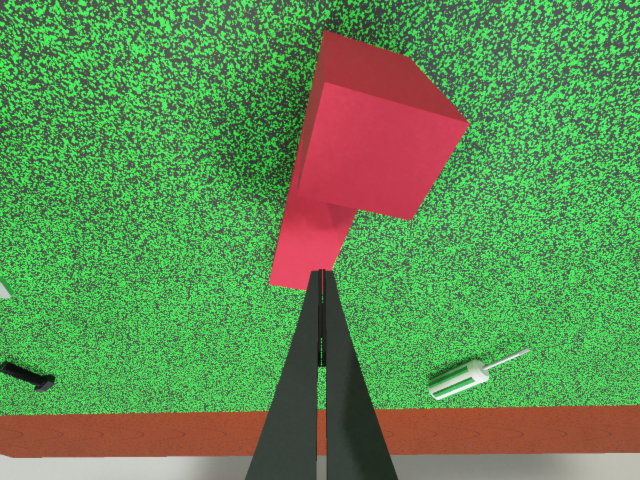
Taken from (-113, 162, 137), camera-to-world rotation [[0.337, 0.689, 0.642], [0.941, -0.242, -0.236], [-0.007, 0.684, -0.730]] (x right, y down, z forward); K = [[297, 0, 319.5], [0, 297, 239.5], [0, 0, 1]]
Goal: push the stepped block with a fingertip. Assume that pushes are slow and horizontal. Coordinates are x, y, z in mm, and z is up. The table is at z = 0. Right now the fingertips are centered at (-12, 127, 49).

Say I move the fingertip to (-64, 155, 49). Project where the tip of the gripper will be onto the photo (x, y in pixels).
(350, 163)

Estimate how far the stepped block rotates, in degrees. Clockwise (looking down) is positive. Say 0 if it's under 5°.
0
